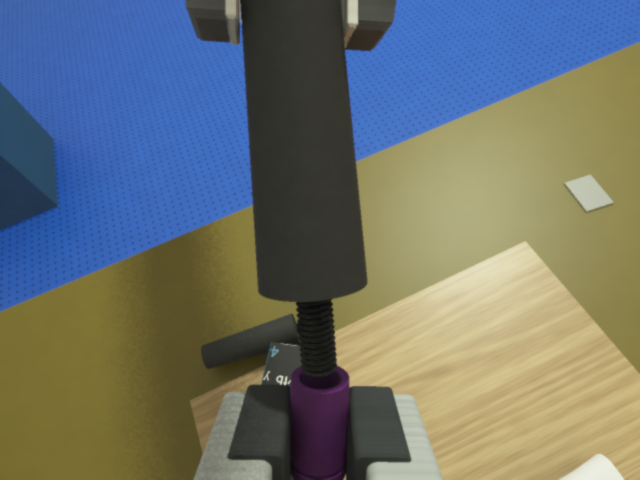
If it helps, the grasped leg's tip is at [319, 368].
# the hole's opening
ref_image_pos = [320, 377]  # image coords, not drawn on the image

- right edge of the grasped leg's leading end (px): [337, 367]
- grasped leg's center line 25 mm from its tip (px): [310, 256]
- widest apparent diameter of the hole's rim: 40 px
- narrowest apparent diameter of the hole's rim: 22 px
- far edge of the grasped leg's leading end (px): [319, 360]
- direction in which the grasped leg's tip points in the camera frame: [0.07, 0.98, 0.18]
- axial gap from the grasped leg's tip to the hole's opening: 2.1 mm
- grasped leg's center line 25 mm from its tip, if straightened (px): [321, 257]
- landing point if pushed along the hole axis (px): [319, 377]

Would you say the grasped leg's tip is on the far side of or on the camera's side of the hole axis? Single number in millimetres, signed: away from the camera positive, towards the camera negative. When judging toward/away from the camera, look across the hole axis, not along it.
0.0

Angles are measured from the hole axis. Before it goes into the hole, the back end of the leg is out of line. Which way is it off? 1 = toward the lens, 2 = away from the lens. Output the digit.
2

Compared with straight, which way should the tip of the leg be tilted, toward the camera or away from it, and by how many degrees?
Away from the camera, 4°

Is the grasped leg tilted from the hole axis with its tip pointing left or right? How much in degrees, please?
5° right
